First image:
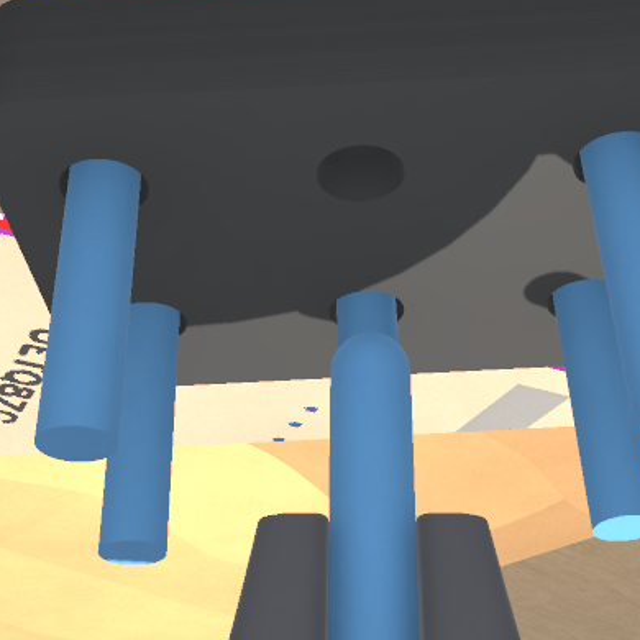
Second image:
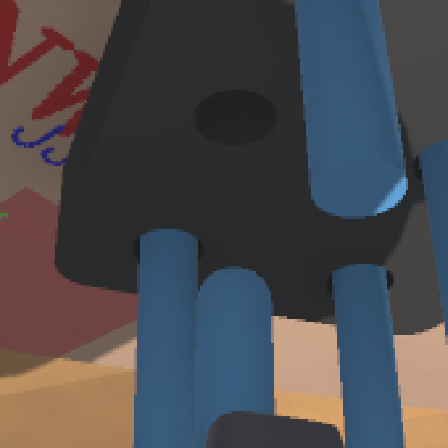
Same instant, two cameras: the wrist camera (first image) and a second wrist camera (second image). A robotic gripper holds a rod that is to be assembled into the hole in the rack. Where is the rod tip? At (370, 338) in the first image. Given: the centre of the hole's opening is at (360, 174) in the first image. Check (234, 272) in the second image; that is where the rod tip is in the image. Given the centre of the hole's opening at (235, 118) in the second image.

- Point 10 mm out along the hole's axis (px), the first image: (365, 249)
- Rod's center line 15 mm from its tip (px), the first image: (371, 481)
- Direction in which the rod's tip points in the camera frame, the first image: [0.00, -0.81, 0.58]
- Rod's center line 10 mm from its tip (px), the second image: (234, 360)
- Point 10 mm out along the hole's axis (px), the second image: (238, 187)
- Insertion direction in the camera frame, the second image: [-0.02, -0.79, 0.61]
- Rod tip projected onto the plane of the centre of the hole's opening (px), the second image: (230, 117)
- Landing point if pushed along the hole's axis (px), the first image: (360, 170)
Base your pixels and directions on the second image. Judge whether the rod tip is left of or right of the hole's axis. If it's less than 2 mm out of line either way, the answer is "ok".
ok
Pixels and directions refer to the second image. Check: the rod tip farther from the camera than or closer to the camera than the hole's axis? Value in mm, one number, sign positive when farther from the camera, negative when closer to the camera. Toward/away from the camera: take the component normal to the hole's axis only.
0
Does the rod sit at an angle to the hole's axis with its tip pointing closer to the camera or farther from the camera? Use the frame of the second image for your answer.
Closer
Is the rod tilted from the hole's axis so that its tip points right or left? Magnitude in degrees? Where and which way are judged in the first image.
2.3 degrees right
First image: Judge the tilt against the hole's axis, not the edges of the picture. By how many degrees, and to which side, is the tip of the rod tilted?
2.3° to the right
